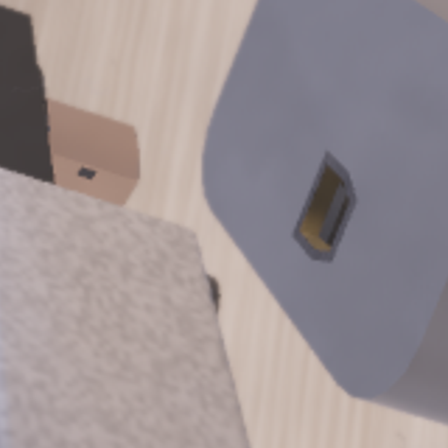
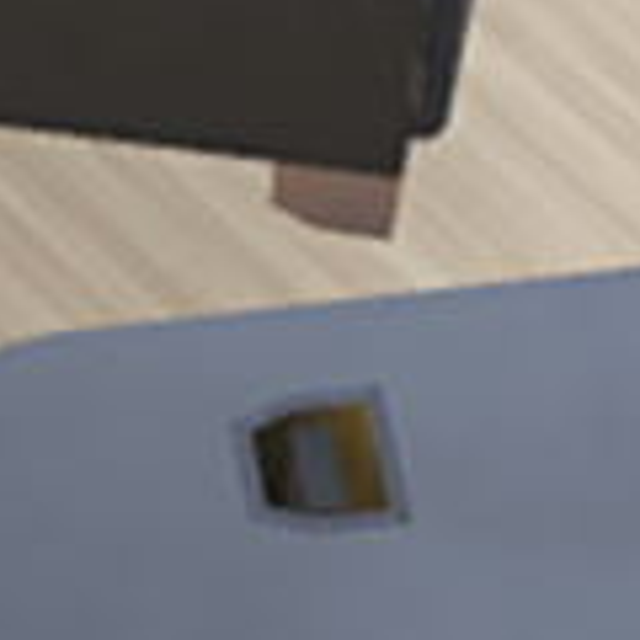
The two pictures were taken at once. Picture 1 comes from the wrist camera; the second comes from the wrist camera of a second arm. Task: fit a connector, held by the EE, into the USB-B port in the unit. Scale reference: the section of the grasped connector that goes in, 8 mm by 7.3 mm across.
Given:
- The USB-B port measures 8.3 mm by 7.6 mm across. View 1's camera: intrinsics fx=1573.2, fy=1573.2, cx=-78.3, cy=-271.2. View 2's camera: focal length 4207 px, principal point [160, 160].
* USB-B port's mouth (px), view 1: [326, 211]
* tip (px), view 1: [124, 176]
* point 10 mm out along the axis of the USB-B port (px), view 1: [245, 185]
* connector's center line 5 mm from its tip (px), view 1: [82, 163]
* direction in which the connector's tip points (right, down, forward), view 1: [0.93, 0.34, 0.17]
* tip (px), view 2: [340, 182]
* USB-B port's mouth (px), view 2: [318, 462]
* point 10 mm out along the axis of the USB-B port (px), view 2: [326, 364]
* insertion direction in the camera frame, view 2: [-0.02, 0.64, 0.77]
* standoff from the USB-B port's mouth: 22.9 mm
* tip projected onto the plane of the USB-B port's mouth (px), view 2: [320, 416]
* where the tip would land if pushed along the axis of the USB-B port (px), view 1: [312, 236]
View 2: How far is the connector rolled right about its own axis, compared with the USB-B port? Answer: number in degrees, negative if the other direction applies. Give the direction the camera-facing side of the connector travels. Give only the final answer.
-20
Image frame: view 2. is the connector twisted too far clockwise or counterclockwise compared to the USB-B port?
clockwise
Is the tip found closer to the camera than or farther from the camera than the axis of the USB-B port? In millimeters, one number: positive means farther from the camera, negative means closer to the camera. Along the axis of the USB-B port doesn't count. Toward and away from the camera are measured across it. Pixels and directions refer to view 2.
3.5
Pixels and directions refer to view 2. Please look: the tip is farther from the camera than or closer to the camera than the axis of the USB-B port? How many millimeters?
3.5 mm farther
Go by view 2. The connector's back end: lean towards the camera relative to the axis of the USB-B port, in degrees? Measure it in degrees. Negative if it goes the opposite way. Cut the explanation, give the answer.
0
